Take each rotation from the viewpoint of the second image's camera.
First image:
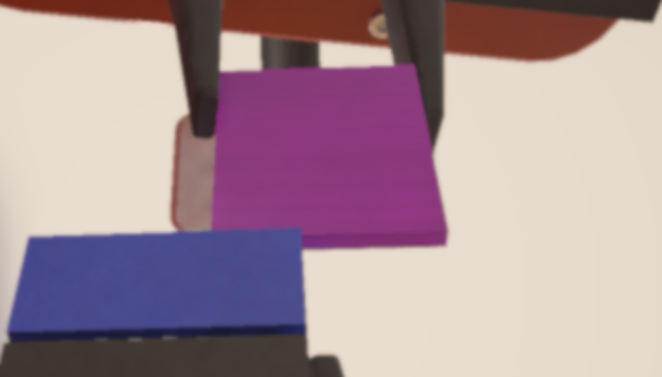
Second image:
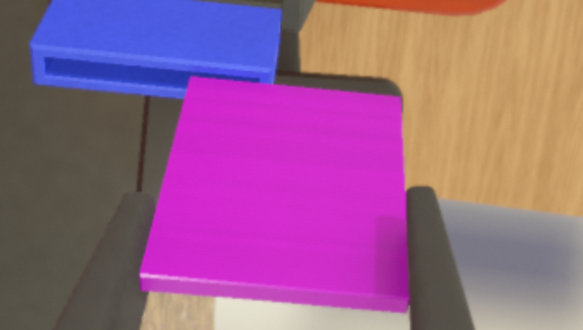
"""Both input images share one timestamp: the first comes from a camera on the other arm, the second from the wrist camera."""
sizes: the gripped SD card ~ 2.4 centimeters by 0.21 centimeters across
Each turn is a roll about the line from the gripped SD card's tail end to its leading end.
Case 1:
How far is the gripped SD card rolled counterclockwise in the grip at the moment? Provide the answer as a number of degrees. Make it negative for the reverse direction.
-9
